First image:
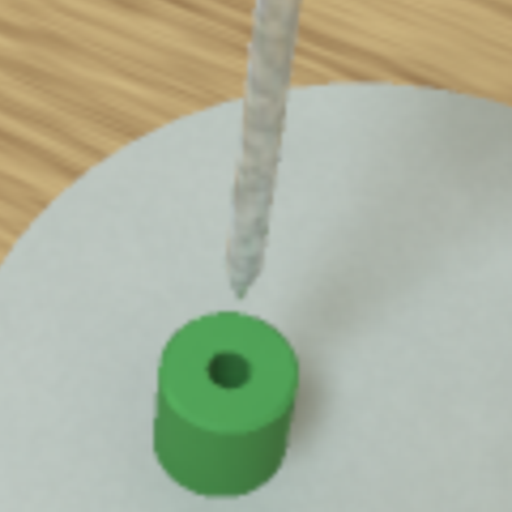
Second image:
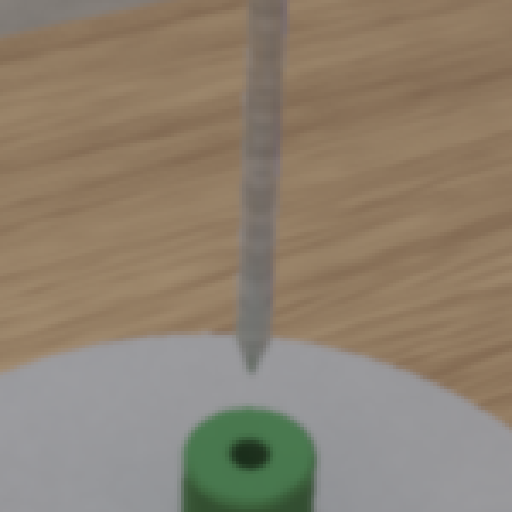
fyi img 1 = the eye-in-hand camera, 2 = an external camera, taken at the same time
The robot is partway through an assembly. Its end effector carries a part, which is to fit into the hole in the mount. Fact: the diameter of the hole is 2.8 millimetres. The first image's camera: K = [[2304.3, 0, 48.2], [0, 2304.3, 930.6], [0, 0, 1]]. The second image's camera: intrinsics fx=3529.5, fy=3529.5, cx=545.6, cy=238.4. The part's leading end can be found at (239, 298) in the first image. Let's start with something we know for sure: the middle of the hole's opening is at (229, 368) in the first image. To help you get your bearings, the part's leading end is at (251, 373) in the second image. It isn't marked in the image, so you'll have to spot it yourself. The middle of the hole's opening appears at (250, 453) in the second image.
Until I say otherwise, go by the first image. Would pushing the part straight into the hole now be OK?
Yes. It's lined up and straight, so push it straight in.
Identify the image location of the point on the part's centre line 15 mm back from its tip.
(260, 138)
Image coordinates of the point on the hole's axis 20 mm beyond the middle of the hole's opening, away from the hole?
(255, 171)
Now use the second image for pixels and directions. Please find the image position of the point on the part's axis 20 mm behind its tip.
(261, 155)
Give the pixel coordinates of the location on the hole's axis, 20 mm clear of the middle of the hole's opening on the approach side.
(259, 245)
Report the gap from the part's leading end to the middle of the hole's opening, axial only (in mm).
8 mm
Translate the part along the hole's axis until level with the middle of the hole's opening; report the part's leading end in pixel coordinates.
(248, 453)
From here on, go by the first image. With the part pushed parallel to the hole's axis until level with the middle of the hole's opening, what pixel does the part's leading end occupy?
(229, 370)
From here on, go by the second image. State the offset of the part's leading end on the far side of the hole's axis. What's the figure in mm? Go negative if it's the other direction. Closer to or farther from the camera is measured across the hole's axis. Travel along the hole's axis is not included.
0
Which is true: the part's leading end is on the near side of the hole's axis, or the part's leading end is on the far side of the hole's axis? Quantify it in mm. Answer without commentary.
0 mm
